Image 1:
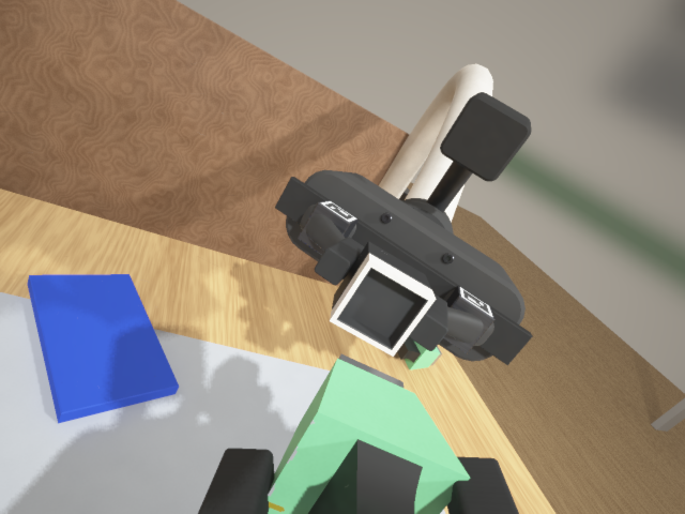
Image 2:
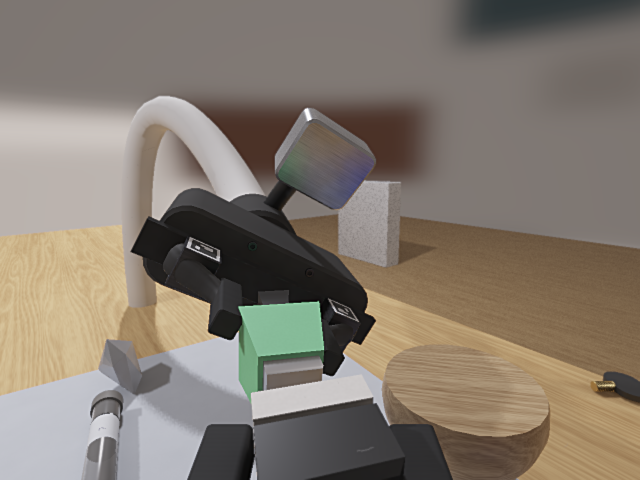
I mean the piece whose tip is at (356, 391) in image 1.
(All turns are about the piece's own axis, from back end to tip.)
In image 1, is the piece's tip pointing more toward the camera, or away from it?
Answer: Away

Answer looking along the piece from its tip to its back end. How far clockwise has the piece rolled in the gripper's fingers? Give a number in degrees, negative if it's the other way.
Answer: -27
